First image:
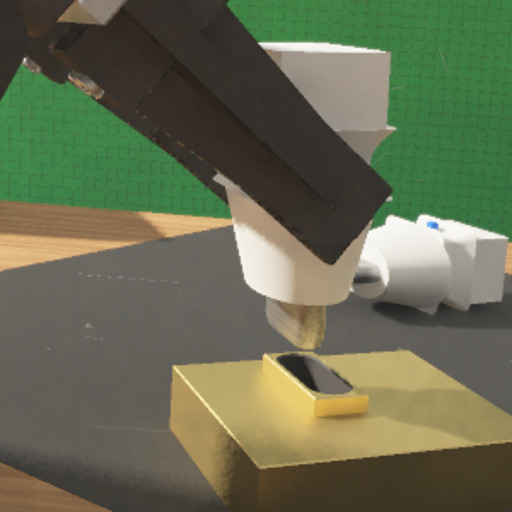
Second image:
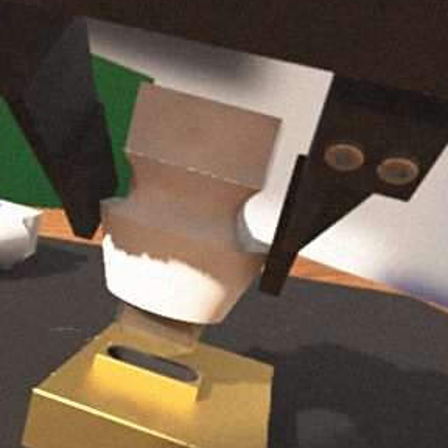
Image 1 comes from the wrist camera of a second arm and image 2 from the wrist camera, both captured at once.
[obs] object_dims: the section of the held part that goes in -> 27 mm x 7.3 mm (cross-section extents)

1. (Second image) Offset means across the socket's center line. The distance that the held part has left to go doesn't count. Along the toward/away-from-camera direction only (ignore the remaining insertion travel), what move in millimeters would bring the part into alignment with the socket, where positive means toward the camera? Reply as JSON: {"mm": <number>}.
{"mm": -6.1}
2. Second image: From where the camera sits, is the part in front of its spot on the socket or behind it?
in front
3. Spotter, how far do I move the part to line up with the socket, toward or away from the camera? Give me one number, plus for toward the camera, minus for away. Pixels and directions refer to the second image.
-6.1 mm
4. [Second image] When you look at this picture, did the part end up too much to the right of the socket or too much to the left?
left
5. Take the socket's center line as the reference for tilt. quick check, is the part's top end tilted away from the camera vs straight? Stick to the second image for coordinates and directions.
no
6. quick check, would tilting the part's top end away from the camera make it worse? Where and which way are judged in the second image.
no
